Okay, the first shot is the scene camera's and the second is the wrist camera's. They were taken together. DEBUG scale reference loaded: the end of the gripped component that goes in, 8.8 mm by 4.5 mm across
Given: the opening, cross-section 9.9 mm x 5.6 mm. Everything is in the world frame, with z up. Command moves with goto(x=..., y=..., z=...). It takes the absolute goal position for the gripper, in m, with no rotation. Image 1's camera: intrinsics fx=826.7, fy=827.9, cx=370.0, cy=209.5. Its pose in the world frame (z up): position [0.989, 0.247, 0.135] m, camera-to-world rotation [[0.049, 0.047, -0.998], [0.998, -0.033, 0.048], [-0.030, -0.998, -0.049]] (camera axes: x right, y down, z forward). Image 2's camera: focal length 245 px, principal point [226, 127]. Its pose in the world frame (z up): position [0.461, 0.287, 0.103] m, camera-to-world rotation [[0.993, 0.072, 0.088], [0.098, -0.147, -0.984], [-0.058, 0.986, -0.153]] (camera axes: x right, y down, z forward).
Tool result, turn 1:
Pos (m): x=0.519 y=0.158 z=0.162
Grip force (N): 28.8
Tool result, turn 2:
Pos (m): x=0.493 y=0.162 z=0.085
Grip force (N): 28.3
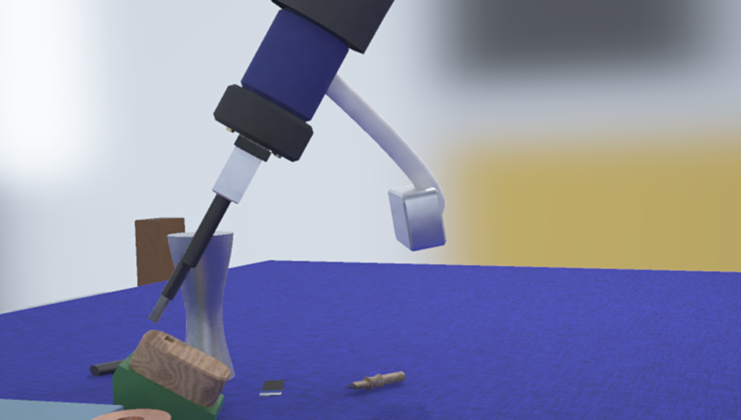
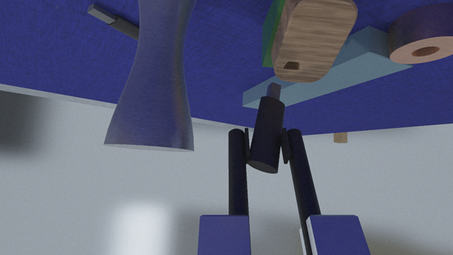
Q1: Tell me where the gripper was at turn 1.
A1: x=0.519 y=0.158 z=0.162
